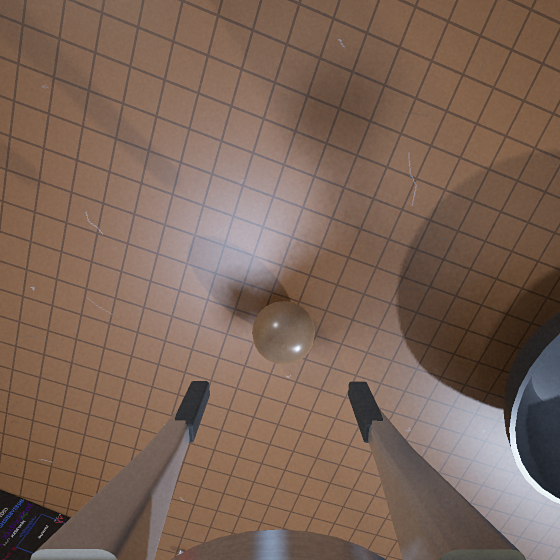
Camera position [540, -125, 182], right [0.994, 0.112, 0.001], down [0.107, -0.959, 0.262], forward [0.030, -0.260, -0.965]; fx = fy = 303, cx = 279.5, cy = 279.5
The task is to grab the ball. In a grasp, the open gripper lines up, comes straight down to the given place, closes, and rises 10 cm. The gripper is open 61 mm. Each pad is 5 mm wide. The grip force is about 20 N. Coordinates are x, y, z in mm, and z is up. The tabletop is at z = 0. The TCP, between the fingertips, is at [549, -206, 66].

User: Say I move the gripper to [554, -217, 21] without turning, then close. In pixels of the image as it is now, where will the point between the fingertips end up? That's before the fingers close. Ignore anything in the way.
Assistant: [286, 359]

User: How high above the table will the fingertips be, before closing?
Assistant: 21 mm

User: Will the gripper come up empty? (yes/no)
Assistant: yes
